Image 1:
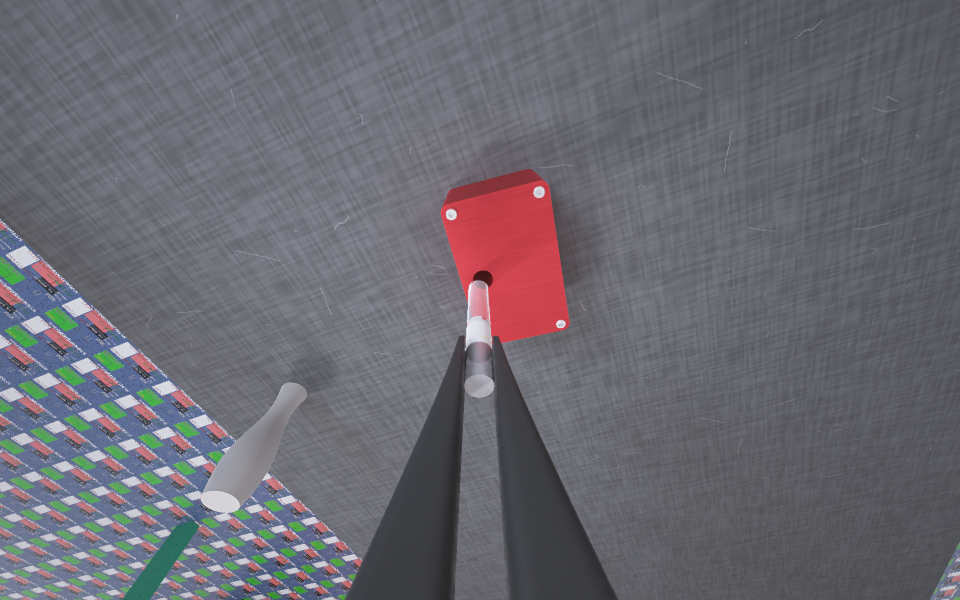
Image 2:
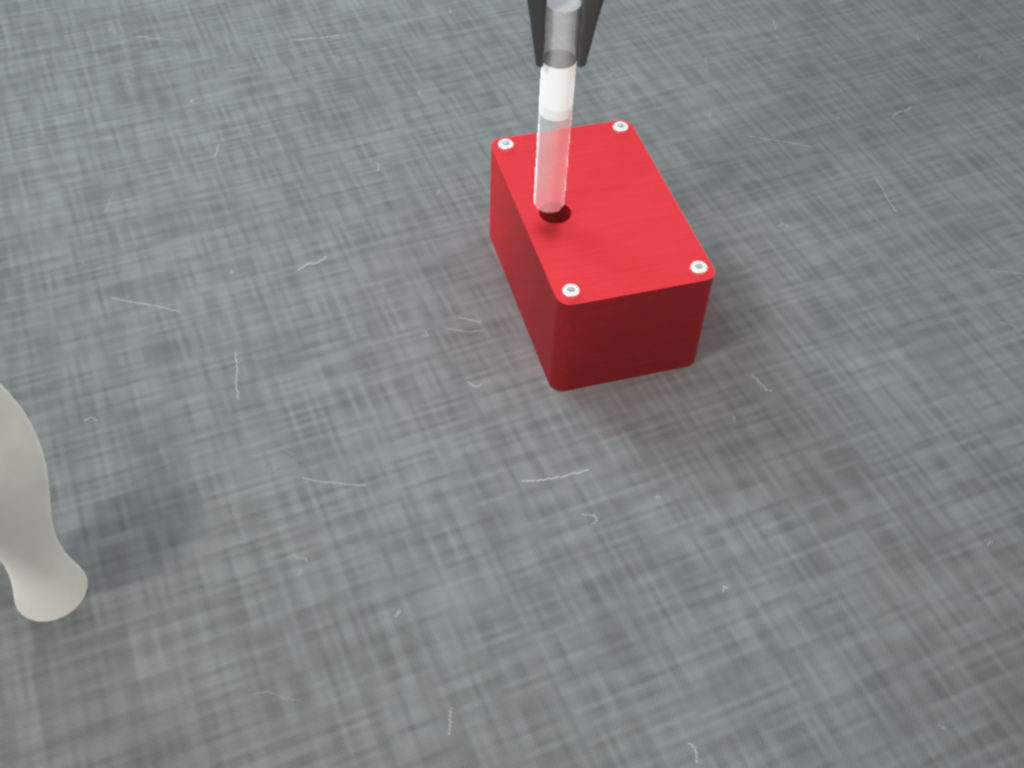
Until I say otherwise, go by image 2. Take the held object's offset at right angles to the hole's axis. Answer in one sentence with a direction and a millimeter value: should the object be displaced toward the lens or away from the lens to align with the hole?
It should be displaced 2.7 mm away from the lens.
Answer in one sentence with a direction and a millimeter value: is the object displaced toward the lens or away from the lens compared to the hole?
It is displaced 2.7 mm toward the lens.
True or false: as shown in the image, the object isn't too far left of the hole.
False
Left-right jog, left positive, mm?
-2.4 mm
